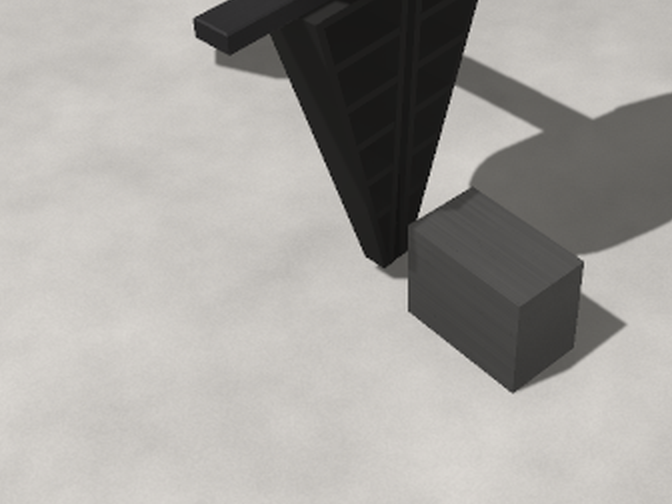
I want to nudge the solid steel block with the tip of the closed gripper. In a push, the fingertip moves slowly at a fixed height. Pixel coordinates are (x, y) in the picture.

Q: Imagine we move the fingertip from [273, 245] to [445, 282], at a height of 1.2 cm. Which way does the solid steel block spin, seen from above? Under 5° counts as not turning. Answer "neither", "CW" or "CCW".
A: neither
